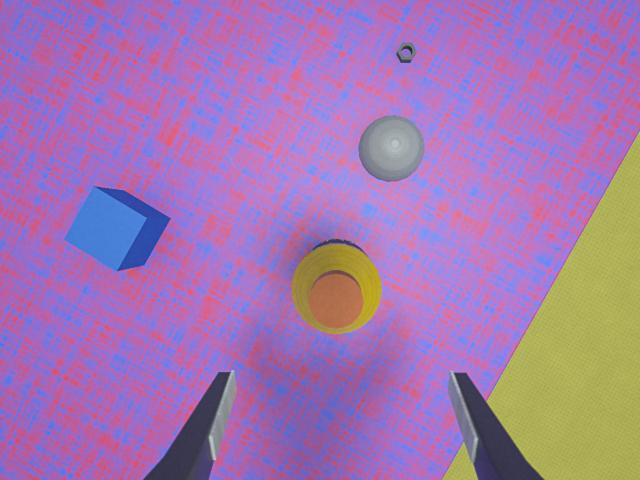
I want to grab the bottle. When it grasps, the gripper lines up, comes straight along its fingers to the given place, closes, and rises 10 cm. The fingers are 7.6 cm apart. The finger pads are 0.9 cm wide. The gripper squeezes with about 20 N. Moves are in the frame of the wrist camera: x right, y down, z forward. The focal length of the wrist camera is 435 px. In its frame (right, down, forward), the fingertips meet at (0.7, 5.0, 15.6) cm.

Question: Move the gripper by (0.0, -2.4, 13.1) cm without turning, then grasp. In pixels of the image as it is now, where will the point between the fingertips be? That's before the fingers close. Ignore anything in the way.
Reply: (332, 280)

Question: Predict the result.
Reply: It's held firmly, and lifts cleanly.
